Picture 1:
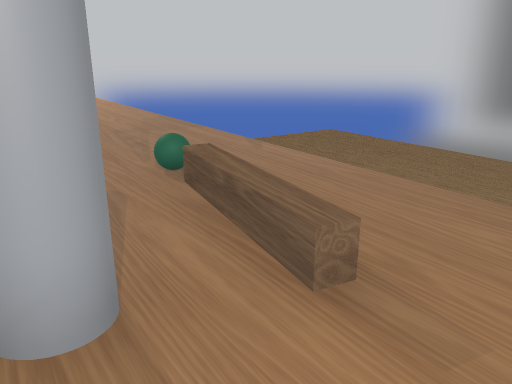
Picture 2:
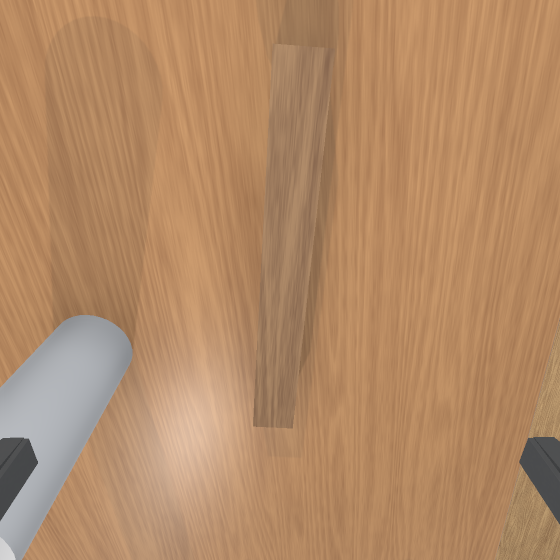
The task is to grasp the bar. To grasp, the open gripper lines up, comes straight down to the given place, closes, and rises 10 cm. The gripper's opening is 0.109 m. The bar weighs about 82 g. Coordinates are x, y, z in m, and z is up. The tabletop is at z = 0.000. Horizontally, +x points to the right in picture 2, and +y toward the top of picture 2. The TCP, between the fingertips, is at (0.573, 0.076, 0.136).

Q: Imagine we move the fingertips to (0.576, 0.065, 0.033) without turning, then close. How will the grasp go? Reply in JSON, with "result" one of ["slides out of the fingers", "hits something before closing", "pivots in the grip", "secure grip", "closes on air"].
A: {"result": "closes on air"}

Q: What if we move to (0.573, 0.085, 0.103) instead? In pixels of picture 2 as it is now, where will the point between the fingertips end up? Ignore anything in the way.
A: (278, 333)

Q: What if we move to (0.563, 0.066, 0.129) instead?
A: (239, 453)
